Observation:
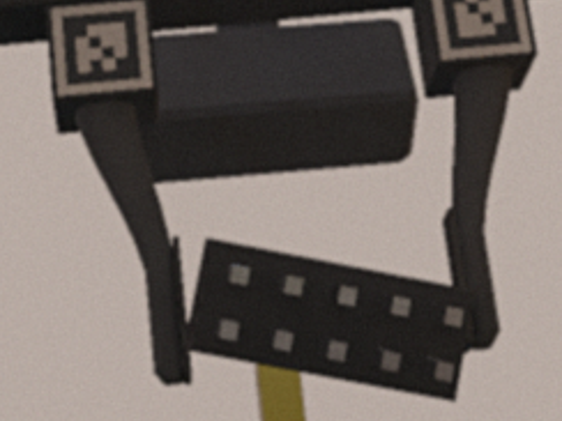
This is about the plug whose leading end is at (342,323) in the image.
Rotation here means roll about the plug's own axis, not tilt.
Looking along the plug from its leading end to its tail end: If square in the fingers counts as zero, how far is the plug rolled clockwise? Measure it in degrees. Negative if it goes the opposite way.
17
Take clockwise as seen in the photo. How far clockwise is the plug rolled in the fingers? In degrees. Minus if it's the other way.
17
